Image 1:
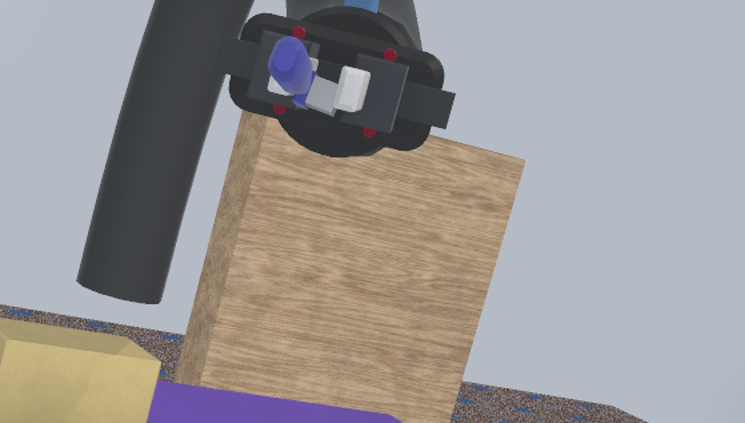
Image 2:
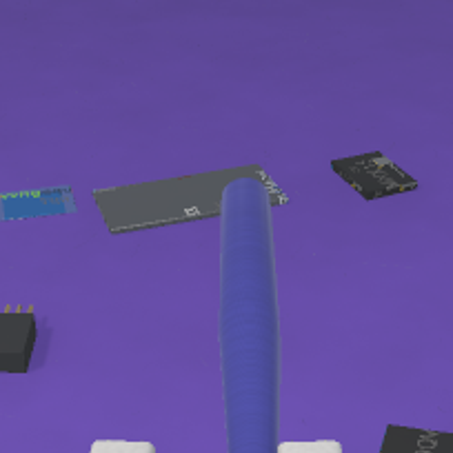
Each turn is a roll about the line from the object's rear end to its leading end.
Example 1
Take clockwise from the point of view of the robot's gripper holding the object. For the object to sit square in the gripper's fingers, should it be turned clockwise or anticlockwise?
clockwise
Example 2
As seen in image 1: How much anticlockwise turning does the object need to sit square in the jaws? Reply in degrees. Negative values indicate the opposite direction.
+7
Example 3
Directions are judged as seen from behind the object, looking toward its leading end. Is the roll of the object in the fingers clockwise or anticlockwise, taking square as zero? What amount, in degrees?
anticlockwise, 7 degrees
